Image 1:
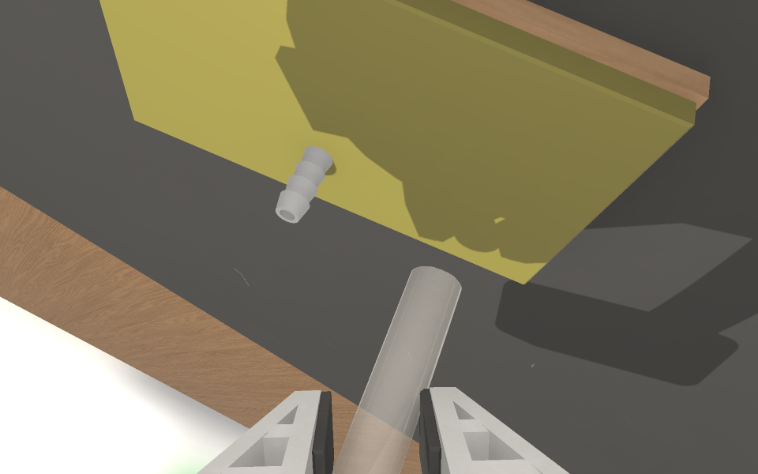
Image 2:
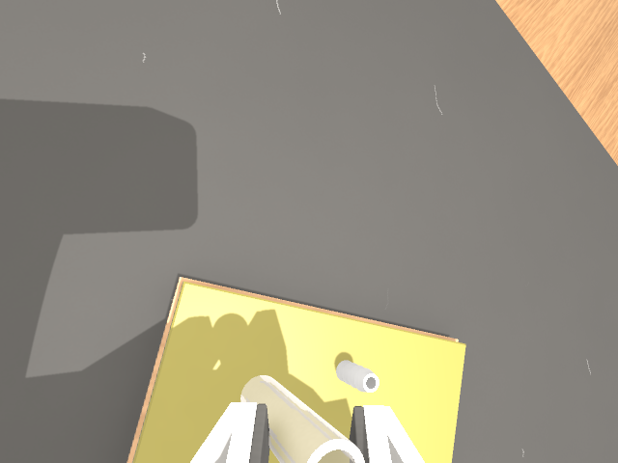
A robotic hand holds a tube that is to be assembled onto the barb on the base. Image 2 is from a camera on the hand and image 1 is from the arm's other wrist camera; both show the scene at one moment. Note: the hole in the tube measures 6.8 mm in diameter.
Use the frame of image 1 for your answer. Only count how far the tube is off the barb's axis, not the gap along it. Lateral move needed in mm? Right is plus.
-30.8 mm
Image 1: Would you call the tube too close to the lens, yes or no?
Yes
